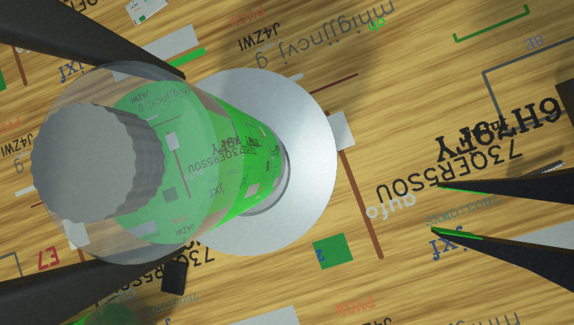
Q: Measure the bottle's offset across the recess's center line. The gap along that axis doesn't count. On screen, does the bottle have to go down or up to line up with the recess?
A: Down
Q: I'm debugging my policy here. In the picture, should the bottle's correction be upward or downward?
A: Downward
